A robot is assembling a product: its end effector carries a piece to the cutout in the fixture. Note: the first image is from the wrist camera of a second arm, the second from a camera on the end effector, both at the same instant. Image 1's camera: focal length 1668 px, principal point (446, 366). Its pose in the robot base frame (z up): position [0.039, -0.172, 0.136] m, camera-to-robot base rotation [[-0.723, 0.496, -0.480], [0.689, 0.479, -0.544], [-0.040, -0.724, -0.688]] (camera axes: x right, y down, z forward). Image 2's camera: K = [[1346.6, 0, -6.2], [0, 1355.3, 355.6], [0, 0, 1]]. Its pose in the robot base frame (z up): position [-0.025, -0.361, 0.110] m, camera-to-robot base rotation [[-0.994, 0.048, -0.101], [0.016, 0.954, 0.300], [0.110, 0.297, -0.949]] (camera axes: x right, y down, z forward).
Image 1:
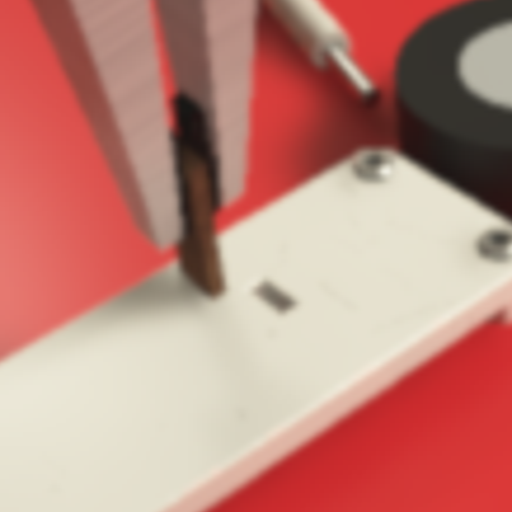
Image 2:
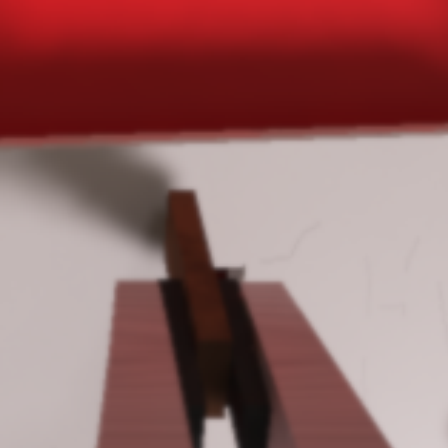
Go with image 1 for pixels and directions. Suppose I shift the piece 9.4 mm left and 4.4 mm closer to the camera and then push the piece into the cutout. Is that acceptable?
No. That move goes the wrong way. Tilt the piece's tail end 15 degrees farther from the camera, pivoting on its tip. Shift the piece 9.4 mm right and 4.4 mm closer to the camera. Then guide it straight in.
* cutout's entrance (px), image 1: (272, 295)
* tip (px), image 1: (203, 280)
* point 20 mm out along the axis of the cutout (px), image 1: (256, 184)
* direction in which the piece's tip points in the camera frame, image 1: [-0.02, 0.52, 0.85]
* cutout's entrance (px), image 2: (227, 304)
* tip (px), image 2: (179, 224)
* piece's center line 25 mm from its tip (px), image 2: (205, 351)
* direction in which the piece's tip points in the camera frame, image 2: [0.03, -0.51, 0.86]
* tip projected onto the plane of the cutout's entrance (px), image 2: (176, 222)
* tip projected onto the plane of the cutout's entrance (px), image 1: (204, 286)
